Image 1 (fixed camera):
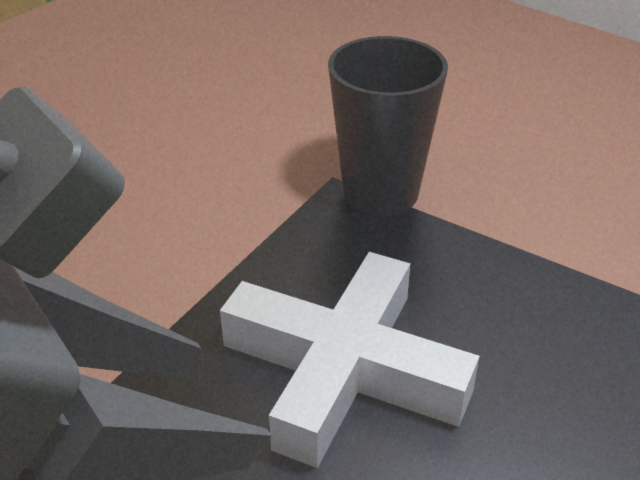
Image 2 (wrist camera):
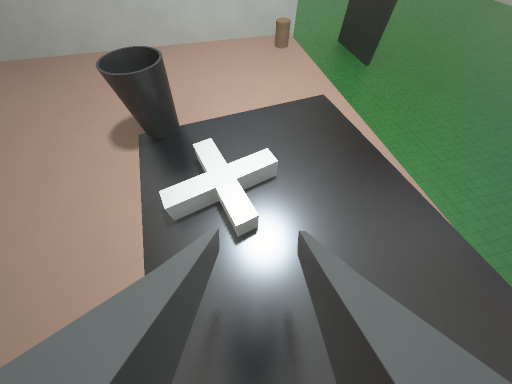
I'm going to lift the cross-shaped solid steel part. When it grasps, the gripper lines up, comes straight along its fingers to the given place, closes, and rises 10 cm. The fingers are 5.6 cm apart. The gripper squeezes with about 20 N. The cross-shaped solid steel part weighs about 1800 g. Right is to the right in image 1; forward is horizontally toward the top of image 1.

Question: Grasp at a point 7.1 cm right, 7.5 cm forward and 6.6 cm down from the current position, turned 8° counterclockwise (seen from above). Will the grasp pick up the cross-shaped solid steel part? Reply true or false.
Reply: false
